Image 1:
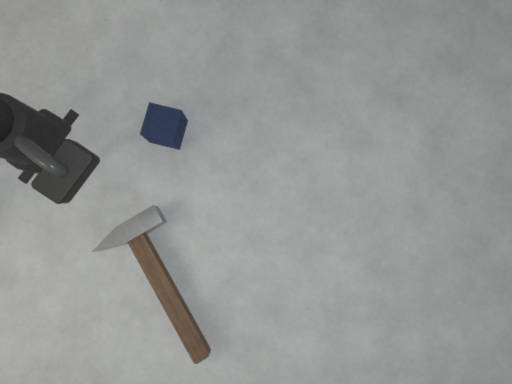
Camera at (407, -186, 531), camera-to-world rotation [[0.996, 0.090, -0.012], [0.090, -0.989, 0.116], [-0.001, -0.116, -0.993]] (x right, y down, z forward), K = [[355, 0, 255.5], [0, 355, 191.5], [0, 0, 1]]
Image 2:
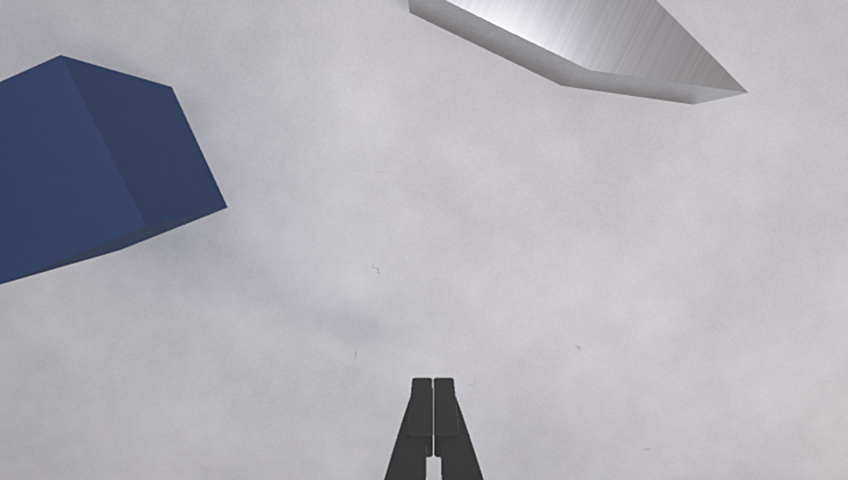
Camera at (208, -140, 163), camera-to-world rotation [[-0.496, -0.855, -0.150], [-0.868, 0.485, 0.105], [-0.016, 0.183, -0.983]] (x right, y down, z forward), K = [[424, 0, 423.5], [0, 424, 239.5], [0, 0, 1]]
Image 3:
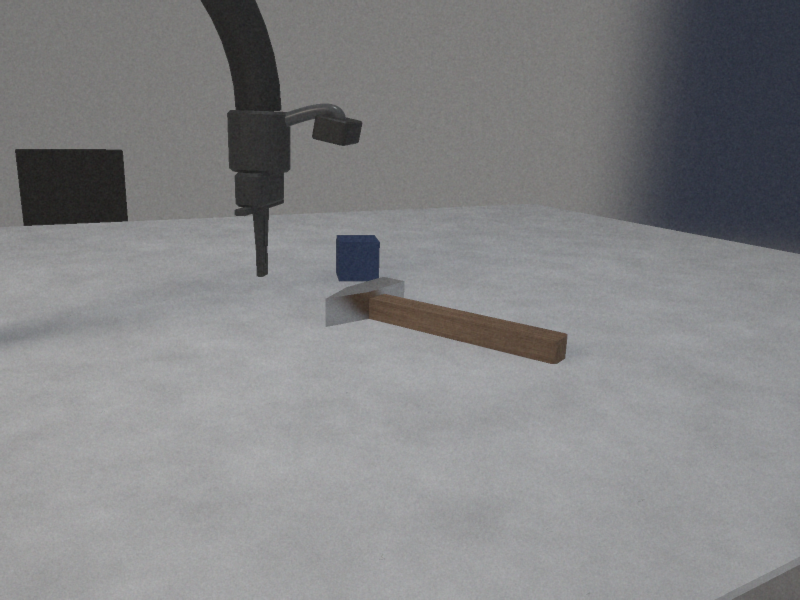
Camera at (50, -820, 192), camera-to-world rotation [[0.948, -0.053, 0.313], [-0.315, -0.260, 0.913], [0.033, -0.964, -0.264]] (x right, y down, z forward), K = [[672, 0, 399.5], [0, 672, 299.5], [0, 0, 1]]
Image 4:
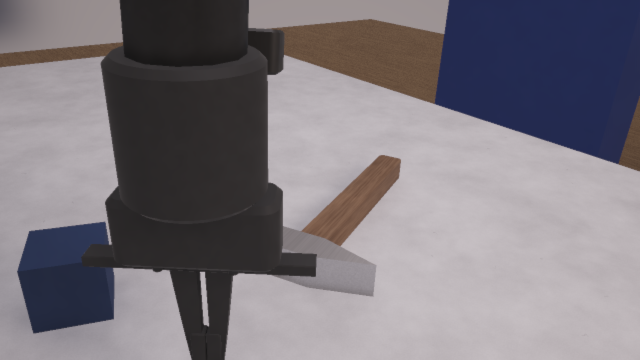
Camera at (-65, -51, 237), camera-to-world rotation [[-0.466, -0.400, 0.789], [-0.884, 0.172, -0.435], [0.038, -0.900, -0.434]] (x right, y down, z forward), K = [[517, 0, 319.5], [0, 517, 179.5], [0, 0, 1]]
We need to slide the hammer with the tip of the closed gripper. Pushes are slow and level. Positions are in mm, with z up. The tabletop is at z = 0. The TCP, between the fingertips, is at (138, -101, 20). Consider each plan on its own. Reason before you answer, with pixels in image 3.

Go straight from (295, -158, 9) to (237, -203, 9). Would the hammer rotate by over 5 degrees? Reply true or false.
Center of mass: (377, 302)
Path: (416, 291) to (376, 306)
Looking along the push, its line passes 2 mm right of the center of mass.
That leaves almost no lever to turn it.
Answer: false

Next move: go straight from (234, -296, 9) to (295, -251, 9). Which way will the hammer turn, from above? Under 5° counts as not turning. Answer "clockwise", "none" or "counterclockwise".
Center of mass: (377, 302)
Path: (403, 334) to (449, 316)
Looking along the push, its line passes 71 mm right of the center of mass.
Pushing on the right turns it counterclockwise.
Answer: counterclockwise

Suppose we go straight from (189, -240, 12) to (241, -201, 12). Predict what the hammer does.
Center of mass: (377, 302)
Path: (338, 315) to (380, 301)
Looking along the push, its line passes 1 mm left of the center of mass.
That leaves almost no lever to turn it.
Answer: It slides along with almost no turn.
